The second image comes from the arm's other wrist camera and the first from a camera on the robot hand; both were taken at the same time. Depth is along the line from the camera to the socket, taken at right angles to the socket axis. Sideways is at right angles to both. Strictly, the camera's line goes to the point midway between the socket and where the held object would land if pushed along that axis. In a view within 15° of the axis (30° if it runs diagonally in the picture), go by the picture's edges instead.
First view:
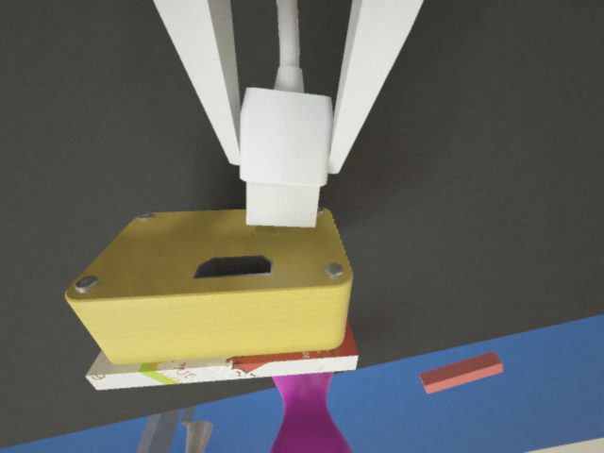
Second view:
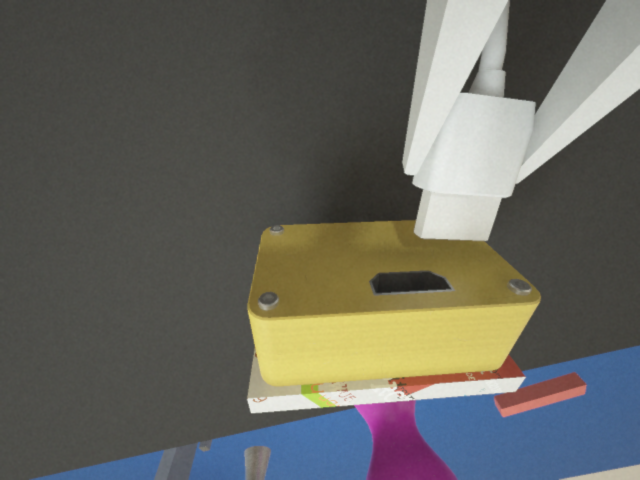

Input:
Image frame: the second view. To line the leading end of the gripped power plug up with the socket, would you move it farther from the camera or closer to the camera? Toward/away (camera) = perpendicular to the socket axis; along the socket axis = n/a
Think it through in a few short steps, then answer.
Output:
The second view: tip at (447, 235), socket at (409, 281)
The first view: tip at (280, 222), socket at (235, 266)
Let g be the gap along the axis, d the offset away from the second view's camera, and s the offset to the right in the second view
s ≈ 6.7 mm
In the second view it looks 16.3 mm out along the axis: 0.78 g + 0.62 d - 0.03 s = 16.3
In the first view it looks 15.8 mm across the axis (right is positive): 0.71 d + 0.7 s = 15.8
Solving: g = 8.7 mm, d = 15.6 mm
So: Closer

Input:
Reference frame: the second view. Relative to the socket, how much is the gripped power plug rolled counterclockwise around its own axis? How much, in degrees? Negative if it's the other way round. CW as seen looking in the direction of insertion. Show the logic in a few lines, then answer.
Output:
Across its tip, its midline runs from (414, 233) to (478, 236)
Matched to the socket, that would run from (414, 233) to (479, 237)
So it's rolled about 2° counterclockwise
So: 2

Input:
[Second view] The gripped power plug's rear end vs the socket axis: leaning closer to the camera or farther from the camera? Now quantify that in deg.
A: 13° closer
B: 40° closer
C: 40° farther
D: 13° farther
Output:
D
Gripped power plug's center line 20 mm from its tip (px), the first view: (284, 156)
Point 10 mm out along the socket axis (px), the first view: (230, 238)
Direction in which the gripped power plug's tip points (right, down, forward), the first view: [-0.09, 0.93, 0.35]
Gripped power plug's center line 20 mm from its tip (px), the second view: (466, 166)
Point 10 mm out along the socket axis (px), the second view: (415, 252)
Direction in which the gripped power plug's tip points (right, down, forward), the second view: [-0.09, 0.93, 0.35]
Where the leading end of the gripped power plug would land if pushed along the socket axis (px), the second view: (440, 258)
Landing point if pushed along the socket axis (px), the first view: (282, 244)
